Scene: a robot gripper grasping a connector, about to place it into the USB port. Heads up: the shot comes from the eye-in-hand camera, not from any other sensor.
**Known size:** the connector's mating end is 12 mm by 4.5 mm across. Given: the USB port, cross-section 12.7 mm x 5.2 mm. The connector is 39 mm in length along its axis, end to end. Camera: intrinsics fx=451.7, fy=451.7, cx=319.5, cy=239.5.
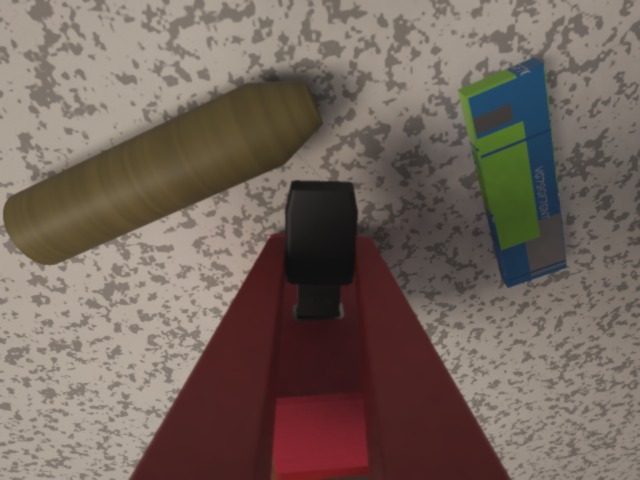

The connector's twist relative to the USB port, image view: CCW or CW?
CW
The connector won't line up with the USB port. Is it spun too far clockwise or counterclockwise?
It's spun 5° too far clockwise.
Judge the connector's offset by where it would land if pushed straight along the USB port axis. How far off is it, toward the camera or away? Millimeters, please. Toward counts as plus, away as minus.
+0.9 mm
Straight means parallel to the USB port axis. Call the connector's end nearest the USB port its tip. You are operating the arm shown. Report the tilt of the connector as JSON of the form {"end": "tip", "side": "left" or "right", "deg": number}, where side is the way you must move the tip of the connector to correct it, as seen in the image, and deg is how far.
{"end": "tip", "side": "right", "deg": 2}
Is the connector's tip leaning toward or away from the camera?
It's leaning toward the camera.
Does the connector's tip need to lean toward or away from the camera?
It needs to lean away from the camera.
